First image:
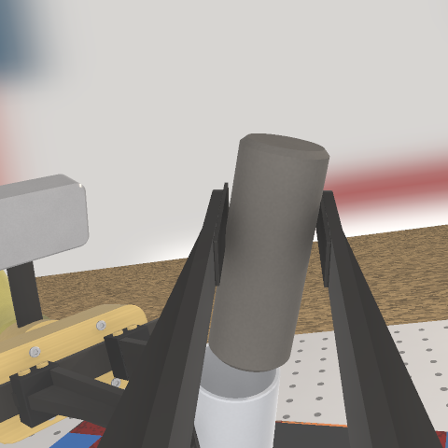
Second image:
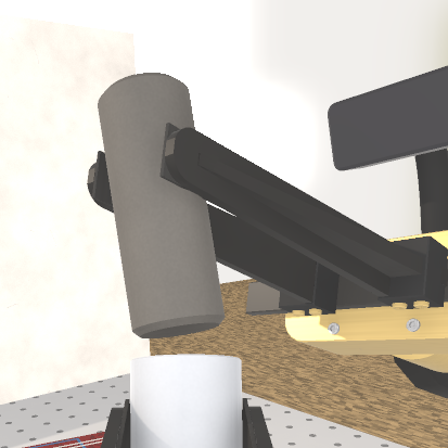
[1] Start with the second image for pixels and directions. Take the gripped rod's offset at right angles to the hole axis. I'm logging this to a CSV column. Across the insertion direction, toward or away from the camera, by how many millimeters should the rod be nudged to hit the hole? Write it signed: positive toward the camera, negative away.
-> 4
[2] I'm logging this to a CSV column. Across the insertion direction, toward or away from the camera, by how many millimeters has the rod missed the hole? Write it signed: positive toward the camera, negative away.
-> -4
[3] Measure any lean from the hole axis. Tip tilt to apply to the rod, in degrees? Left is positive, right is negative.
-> +8°
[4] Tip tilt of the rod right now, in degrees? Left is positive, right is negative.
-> -8°
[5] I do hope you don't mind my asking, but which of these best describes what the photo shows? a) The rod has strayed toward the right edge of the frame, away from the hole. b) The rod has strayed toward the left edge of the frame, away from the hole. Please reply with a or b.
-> b
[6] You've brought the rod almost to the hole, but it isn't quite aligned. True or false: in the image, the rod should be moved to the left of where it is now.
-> False
